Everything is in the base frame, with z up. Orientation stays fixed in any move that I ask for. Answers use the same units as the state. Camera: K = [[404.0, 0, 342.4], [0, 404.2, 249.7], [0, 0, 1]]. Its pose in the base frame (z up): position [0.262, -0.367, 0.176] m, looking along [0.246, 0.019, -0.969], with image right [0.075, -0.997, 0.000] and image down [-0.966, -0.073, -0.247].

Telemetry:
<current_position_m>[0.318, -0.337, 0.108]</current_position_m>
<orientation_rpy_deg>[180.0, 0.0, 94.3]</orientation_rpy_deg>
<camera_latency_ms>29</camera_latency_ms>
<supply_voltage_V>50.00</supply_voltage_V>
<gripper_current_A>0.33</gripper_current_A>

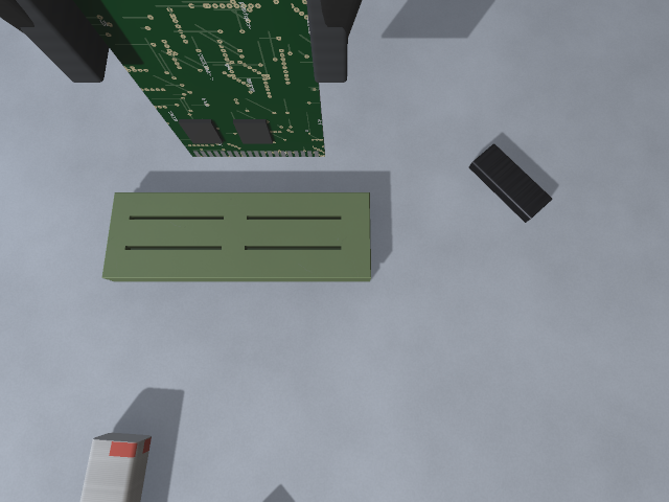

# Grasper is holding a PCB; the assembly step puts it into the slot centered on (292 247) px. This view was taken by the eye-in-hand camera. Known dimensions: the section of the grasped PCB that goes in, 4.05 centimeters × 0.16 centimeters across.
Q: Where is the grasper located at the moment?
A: [0.318, -0.337, 0.108]
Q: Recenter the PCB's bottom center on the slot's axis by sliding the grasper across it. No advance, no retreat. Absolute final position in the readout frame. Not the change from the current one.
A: [0.303, -0.343, 0.108]
